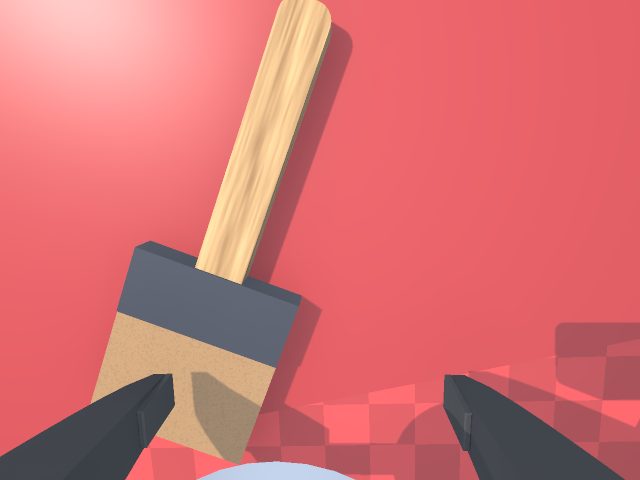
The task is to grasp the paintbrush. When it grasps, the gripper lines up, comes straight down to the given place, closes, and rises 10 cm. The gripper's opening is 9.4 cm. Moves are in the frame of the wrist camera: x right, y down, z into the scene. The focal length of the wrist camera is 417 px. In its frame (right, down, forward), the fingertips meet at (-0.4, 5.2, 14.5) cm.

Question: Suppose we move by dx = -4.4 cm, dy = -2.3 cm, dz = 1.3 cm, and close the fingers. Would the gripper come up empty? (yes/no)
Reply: no

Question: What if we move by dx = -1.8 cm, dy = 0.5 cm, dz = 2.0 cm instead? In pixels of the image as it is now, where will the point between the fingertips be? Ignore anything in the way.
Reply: (263, 383)
